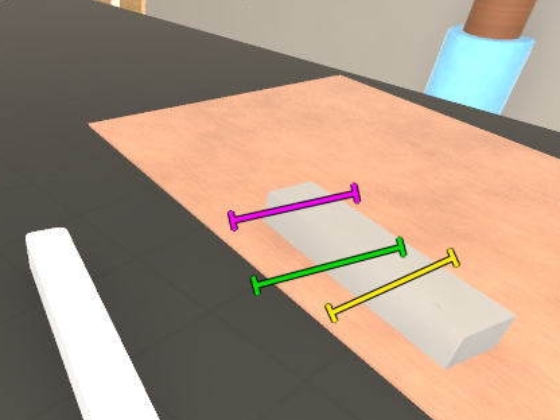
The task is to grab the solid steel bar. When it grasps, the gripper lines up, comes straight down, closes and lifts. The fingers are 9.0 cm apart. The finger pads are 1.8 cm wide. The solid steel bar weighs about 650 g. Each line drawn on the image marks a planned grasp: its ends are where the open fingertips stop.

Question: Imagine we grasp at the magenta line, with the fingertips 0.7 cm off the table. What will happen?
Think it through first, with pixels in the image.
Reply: Open fingertips: [232, 220] and [355, 193]
Way in: clear.
The fingers overlap it by 1.3 cm from their tips.
Width at the pads: 3.2 cm
Once gripped, the pads press on it head-on.
Weight: about 650 g
Center of mass: [367, 259], 6.2 cm horizontally from the middle of where it's gripped
That's more twist than the pads can resist.
Answer: It swings in the fingers, since they grip too far from its center of mass.
